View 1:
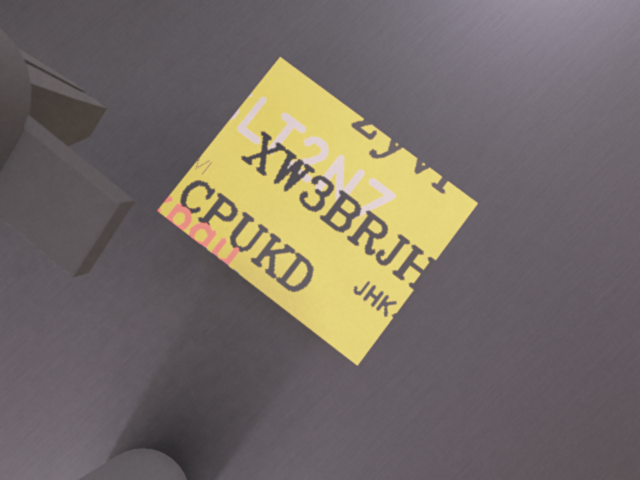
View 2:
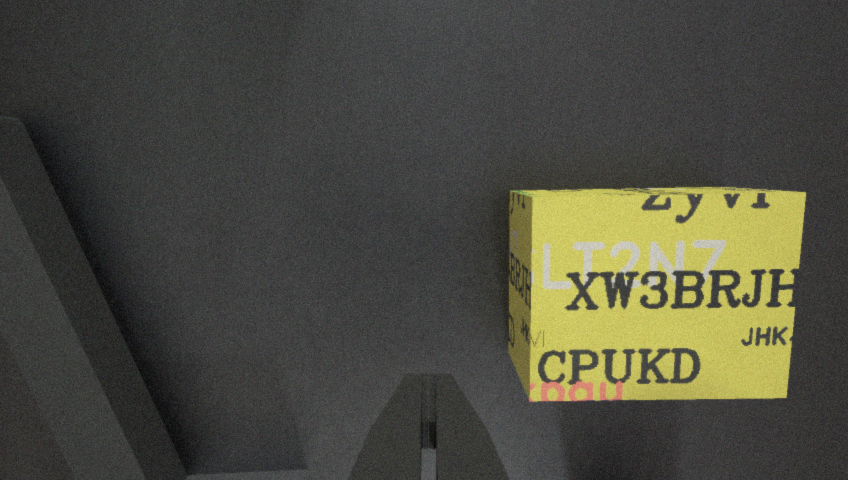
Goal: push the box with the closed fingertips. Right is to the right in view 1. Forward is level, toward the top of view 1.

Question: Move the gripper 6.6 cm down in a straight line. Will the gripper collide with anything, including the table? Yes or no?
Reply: Yes
